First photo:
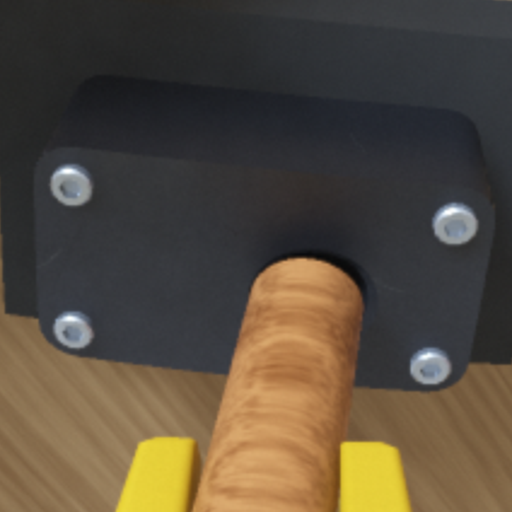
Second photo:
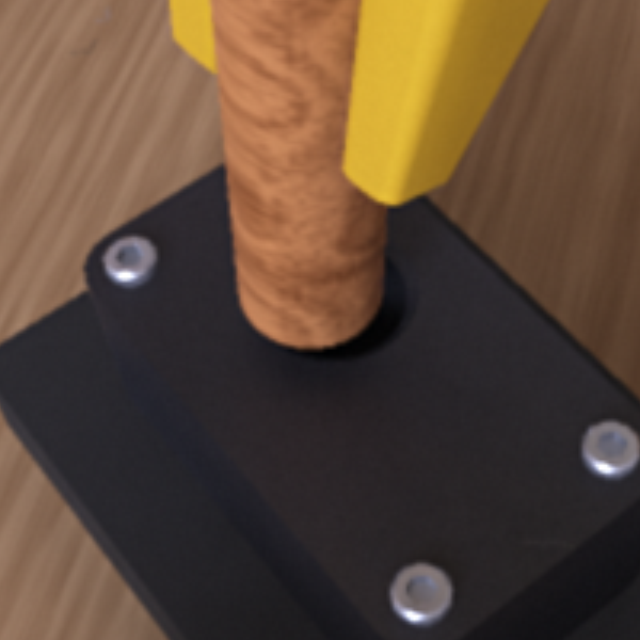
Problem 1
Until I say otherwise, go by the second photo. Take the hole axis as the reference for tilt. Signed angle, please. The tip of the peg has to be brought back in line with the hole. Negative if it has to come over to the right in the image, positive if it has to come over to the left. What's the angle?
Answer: -4°
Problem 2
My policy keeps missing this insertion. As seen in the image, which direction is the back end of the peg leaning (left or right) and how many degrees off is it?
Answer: Right, 4 degrees
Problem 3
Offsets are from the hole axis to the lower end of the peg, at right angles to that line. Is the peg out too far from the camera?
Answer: No
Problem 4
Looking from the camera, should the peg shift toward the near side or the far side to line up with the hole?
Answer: Far side
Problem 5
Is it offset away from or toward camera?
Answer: Toward
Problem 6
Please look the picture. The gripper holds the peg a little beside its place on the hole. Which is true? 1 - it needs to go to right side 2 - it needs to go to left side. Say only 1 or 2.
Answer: 1
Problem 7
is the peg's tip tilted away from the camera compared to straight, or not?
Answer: yes
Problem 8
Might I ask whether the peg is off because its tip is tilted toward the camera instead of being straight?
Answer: No
